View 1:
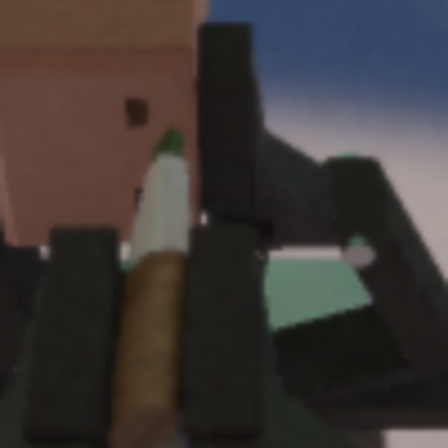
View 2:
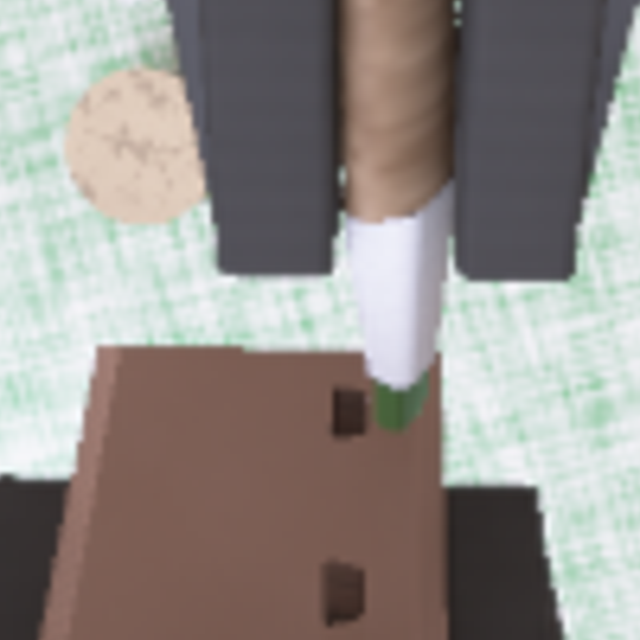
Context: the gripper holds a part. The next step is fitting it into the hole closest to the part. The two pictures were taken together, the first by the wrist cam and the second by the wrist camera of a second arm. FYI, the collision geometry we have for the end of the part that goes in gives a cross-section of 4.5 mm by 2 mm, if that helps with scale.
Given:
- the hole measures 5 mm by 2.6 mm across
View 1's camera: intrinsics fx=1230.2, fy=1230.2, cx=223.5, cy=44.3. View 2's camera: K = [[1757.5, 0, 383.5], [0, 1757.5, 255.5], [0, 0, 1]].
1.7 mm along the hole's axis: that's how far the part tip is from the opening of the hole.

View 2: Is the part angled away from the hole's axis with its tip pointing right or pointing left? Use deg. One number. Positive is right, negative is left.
1.6
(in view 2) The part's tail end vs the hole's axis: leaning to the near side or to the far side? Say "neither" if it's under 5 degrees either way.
neither
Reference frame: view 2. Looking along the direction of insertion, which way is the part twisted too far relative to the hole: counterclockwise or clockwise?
clockwise
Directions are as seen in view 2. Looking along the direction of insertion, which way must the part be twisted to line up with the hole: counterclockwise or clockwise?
counterclockwise
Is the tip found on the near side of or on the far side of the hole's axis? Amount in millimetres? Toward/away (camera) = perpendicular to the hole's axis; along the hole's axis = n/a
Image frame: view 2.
near side, 2 mm
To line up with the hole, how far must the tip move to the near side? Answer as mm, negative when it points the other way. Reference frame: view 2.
-2
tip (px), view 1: [169, 136]
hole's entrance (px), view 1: [137, 113]
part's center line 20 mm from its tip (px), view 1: [157, 274]
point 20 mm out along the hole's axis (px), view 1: [127, 251]
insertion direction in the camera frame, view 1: [0.00, -0.66, 0.75]
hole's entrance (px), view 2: [350, 412]
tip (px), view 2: [403, 417]
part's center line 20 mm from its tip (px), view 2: [400, 181]
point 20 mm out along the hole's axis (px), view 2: [350, 186]
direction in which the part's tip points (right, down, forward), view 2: [0.02, 0.76, 0.65]
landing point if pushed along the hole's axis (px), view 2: [402, 435]
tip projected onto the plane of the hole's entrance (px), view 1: [170, 125]
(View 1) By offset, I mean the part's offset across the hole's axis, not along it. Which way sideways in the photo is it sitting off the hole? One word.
right
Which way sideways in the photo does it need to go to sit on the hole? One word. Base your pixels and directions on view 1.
left
